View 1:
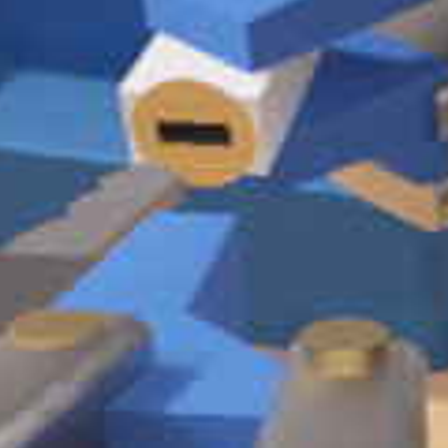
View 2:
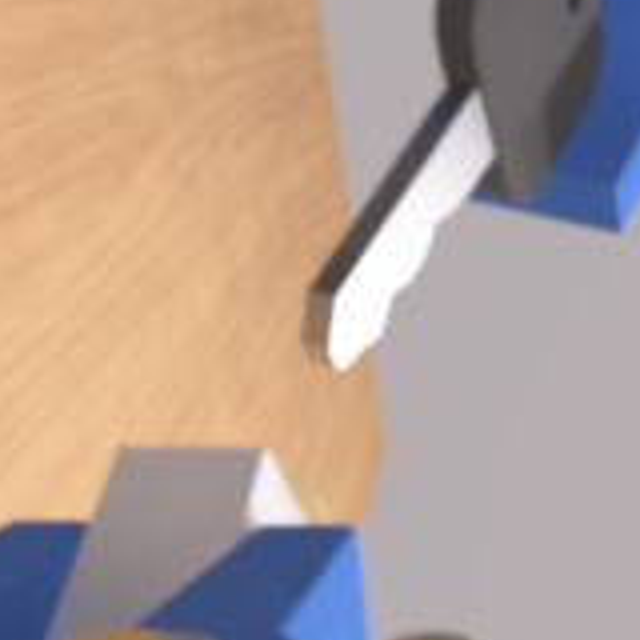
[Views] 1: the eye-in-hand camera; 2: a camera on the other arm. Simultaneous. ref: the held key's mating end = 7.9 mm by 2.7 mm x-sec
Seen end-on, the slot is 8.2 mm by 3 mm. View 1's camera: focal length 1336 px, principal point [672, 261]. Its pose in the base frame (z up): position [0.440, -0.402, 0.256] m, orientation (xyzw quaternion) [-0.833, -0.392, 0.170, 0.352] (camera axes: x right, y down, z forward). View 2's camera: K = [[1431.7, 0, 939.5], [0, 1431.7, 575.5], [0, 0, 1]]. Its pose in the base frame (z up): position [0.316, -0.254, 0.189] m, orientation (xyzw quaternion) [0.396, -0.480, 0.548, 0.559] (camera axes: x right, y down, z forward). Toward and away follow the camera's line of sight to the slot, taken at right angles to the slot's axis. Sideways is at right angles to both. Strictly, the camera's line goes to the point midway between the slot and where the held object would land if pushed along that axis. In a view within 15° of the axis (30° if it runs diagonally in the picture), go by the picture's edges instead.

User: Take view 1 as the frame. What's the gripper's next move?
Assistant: Tilt the held key's back end 8 deg right and 13 deg away from the camera, pivoting on its tip. Shift the held key 1.5 mm right and 3.0 mm away from the camera. Then slide it straight in.
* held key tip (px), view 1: [152, 176]
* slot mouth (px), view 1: [194, 133]
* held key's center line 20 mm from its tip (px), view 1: [79, 237]
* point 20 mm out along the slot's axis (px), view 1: [139, 228]
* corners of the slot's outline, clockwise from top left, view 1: [155, 119], [229, 124], [232, 146], [159, 142]
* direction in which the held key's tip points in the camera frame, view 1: [-0.04, -0.33, 0.94]
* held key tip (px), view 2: [319, 355]
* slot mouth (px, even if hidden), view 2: [231, 510]
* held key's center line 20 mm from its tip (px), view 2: [427, 190]
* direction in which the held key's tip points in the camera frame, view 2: [-0.23, 0.81, -0.55]
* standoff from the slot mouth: 15.0 mm
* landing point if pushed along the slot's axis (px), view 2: [275, 508]
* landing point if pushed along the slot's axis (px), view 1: [193, 107]
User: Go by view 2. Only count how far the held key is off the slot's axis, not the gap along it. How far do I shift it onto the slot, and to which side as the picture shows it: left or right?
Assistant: 2.8 mm to the left
